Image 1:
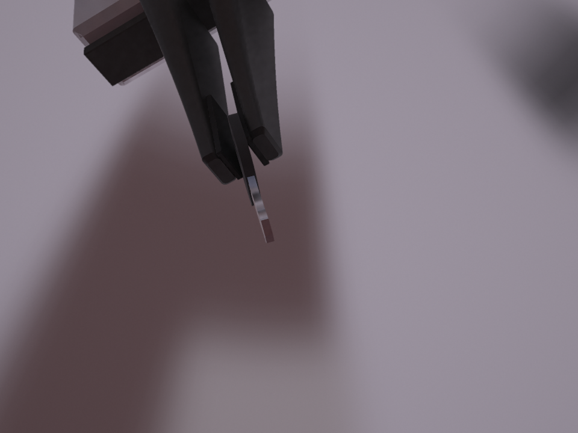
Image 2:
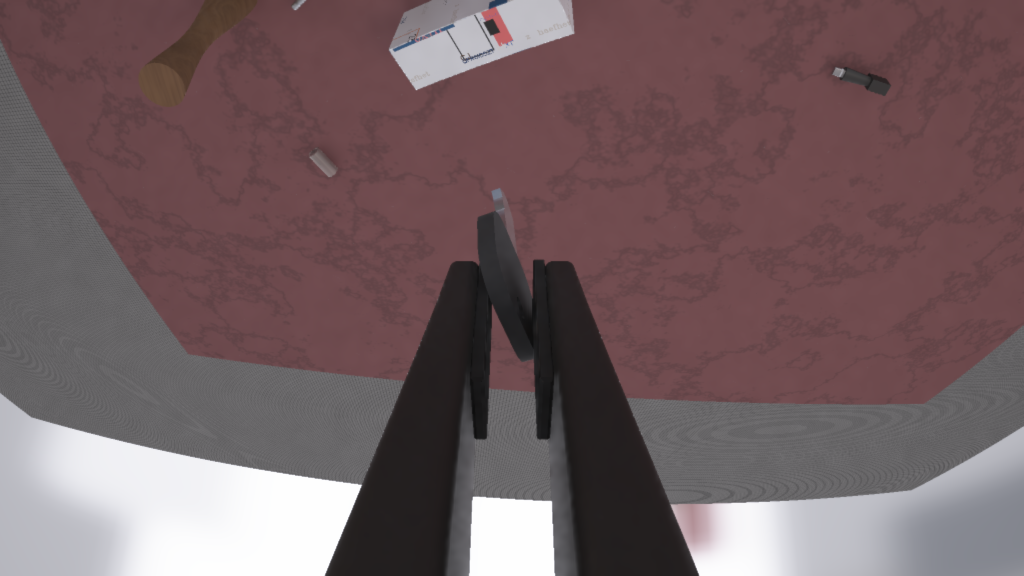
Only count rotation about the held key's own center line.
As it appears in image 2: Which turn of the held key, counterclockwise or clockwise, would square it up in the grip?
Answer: Clockwise
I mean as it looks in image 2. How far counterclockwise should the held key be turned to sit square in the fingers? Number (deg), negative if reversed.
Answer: -19
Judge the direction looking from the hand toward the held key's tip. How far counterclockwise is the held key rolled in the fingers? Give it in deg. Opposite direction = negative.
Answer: 19
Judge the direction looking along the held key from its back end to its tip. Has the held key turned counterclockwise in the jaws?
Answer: Yes
